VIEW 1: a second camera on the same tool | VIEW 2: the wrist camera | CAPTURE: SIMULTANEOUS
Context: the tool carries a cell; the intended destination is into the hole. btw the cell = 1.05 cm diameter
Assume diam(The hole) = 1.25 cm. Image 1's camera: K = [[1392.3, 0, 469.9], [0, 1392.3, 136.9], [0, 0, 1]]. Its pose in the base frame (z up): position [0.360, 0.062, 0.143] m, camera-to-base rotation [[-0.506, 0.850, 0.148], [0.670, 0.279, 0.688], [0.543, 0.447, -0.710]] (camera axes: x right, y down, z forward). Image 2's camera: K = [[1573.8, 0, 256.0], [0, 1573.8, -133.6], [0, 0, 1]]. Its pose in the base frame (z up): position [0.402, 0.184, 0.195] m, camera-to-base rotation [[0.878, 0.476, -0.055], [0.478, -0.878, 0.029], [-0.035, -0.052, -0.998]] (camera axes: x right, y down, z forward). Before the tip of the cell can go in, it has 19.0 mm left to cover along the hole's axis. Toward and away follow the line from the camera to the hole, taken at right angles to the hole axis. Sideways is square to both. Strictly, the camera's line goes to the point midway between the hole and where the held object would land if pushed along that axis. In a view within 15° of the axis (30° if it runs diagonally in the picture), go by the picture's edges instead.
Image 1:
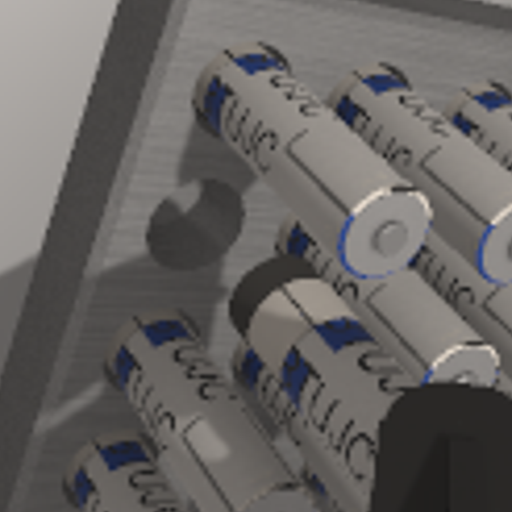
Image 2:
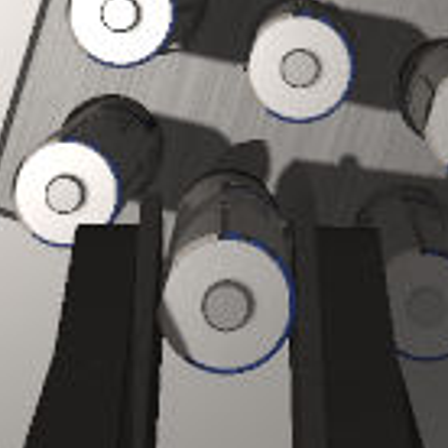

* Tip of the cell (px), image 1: (271, 293)
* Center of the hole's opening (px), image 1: (196, 225)
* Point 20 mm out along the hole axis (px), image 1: (271, 317)
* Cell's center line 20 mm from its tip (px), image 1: (365, 407)
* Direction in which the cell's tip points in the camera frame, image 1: [-0.56, -0.49, 0.67]
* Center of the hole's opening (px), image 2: (257, 194)
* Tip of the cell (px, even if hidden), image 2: (227, 219)
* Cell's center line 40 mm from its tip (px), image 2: (226, 294)
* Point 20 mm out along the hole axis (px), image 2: (250, 224)
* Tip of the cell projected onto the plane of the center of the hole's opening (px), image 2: (236, 191)
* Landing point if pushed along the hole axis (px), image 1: (199, 208)

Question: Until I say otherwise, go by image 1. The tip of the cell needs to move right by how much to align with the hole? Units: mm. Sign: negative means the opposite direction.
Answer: -1.6

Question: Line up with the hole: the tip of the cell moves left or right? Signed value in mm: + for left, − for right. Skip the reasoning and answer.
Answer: 1.6

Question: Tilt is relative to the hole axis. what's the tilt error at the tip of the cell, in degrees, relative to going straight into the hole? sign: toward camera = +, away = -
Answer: +3°

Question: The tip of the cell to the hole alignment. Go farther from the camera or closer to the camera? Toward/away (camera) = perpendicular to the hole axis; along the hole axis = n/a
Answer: Farther

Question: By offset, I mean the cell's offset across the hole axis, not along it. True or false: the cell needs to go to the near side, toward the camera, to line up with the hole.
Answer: False

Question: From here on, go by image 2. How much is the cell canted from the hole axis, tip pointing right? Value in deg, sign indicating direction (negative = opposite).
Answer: -3

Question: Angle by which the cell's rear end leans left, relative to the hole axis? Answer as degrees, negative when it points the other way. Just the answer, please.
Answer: -3

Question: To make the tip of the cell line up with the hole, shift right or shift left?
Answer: Right

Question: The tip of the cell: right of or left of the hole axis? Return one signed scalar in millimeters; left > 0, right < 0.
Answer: 2.4

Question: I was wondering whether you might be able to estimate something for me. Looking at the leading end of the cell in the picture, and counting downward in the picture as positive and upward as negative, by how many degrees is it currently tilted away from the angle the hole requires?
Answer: +2°
